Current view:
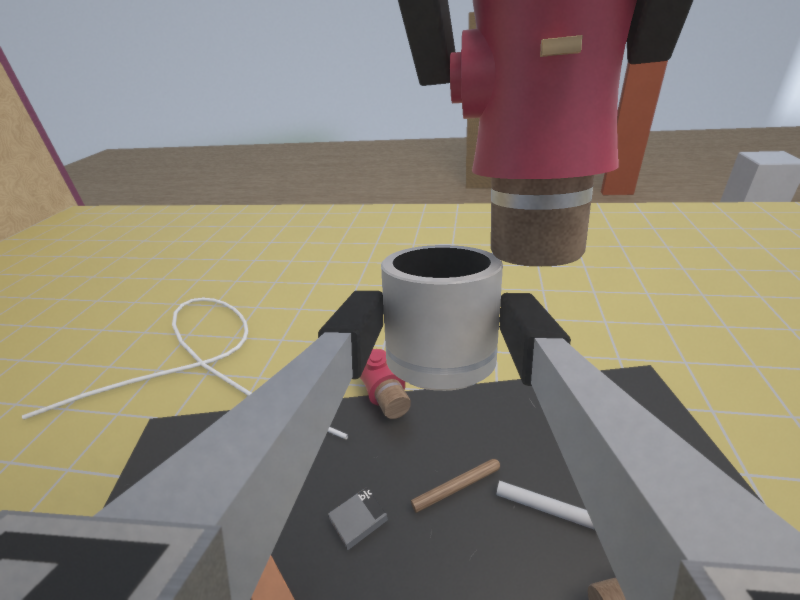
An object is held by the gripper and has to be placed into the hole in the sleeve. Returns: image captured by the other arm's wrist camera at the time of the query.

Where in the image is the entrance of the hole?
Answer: (441, 261)

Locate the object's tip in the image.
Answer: (536, 251)

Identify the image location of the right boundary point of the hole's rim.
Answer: (490, 262)

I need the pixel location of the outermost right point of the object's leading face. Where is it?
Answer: (581, 251)

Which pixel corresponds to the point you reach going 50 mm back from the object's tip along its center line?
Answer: (551, 18)

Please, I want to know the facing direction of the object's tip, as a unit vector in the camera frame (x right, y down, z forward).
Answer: [0.07, 0.91, 0.41]

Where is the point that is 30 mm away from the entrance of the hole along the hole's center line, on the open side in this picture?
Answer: (441, 131)

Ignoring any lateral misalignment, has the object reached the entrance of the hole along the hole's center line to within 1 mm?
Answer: yes

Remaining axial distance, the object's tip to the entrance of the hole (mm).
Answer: 0.6 mm

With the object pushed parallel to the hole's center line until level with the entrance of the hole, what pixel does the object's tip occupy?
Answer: (536, 254)

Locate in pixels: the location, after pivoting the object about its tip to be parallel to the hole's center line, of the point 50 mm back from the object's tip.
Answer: (558, 19)

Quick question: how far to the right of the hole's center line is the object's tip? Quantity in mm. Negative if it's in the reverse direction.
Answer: 23.3

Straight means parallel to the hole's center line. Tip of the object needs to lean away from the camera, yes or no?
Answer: No

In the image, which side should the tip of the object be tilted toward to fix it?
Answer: Left

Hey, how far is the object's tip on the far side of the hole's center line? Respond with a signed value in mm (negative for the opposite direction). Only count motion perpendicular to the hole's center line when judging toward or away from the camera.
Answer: 8.2

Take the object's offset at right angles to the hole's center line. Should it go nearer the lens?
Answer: Yes
